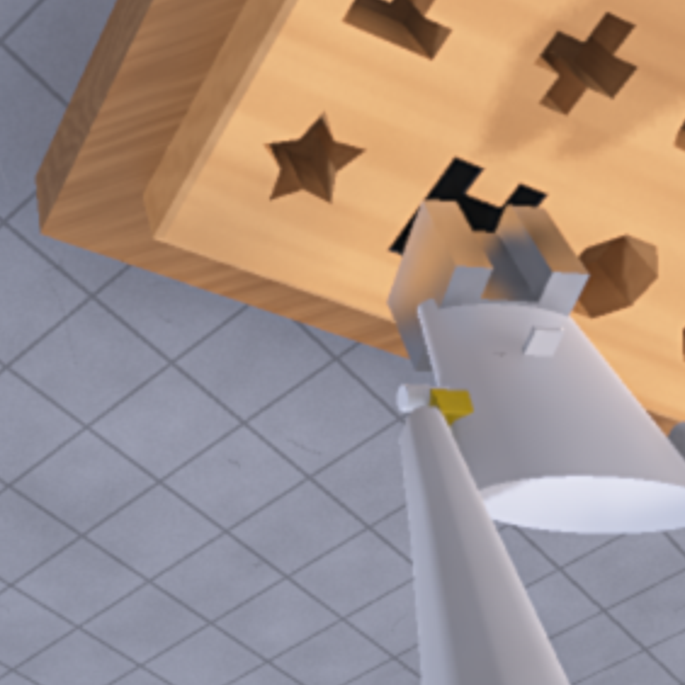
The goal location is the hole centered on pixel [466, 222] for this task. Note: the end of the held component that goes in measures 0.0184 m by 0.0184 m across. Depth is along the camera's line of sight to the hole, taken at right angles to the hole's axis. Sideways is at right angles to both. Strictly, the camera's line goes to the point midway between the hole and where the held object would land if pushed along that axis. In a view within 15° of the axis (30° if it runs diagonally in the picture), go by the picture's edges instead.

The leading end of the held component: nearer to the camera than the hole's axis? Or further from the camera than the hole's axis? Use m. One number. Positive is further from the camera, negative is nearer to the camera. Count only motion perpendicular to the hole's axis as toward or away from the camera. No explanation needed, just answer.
-0.0116
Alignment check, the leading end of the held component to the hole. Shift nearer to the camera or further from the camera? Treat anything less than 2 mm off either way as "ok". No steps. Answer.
Further
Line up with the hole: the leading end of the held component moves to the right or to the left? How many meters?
Right, 0.0032 m
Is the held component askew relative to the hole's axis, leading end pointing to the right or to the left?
Right
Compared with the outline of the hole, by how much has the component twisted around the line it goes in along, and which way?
Anticlockwise, 18°.
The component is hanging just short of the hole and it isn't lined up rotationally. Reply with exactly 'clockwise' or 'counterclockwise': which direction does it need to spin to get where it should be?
clockwise
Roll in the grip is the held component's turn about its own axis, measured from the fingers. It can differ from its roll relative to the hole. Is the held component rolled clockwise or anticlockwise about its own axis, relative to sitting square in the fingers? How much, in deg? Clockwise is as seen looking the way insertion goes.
0°
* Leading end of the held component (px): (461, 253)
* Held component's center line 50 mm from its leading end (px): (584, 486)
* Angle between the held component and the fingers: 0°
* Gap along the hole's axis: 0.0204 m
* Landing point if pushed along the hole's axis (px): (419, 187)
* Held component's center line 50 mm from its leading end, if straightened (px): (605, 481)
